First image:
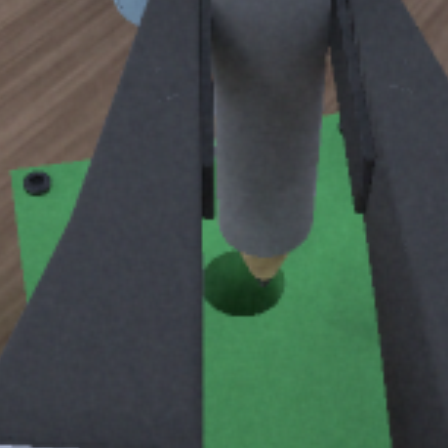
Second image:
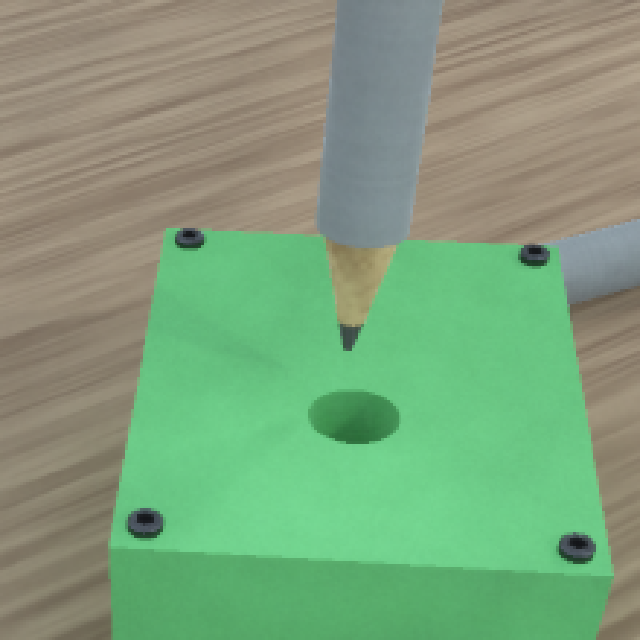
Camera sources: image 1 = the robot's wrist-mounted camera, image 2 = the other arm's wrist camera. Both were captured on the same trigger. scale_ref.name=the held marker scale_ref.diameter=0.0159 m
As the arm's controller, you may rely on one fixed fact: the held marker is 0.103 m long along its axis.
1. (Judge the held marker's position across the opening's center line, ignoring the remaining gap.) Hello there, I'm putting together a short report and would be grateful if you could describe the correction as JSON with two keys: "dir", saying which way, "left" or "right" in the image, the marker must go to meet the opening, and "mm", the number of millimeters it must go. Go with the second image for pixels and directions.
{"dir": "right", "mm": 2.3}
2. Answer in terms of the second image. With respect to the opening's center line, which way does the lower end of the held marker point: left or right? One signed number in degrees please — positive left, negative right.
1
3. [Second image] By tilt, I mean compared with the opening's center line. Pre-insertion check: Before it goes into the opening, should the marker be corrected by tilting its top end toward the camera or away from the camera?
Its top end should be tilted 2° toward the camera.
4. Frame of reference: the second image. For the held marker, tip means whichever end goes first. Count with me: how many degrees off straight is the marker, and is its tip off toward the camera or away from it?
2 degrees, toward the camera.
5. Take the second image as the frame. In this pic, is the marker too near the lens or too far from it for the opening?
Too far
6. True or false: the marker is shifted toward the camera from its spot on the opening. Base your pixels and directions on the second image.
False
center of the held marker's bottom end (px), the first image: (263, 283)
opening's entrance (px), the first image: (242, 282)
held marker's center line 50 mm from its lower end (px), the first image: (268, 124)
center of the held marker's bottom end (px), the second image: (347, 348)
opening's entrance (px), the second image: (354, 416)
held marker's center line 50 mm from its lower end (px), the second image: (382, 63)
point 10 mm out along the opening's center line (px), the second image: (358, 368)
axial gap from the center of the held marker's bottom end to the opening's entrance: 9.5 mm
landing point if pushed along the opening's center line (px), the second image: (343, 393)
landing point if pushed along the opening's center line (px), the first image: (261, 307)
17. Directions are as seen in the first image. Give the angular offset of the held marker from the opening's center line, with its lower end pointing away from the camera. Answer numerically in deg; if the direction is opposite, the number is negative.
3
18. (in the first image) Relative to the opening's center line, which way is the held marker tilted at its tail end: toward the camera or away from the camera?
toward
